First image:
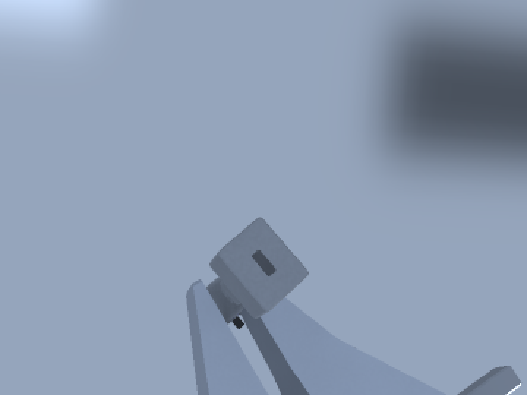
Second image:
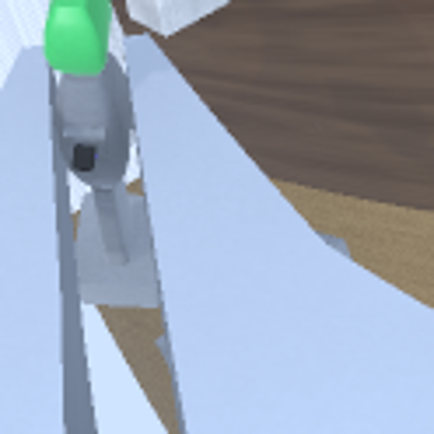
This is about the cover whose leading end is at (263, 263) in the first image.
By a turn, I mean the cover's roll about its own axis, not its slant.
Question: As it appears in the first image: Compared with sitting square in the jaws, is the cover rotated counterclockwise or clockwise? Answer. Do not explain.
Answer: counterclockwise
